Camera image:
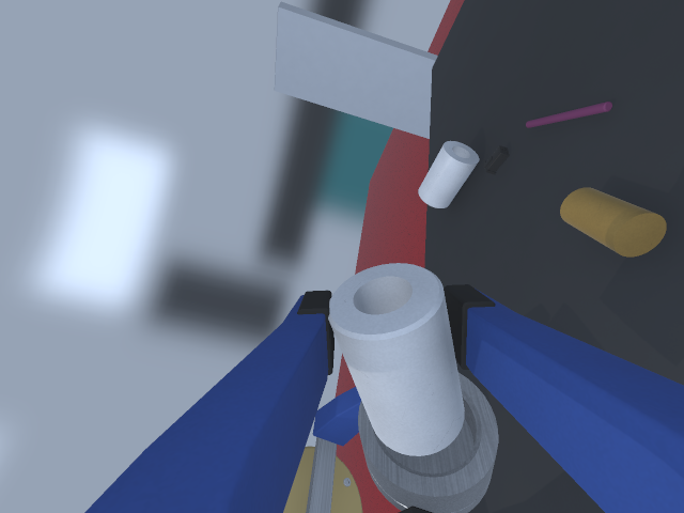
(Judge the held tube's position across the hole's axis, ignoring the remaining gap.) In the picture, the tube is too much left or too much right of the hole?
Too much left

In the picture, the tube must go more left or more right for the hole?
More right

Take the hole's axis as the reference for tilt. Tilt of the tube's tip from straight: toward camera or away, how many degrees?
Toward, 3°

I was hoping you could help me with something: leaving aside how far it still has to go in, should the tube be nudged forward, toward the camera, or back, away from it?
back

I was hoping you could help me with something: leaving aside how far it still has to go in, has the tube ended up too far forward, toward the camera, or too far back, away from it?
forward

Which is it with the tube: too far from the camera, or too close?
Too close to the camera, 4.0 mm.

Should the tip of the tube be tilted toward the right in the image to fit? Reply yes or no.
no
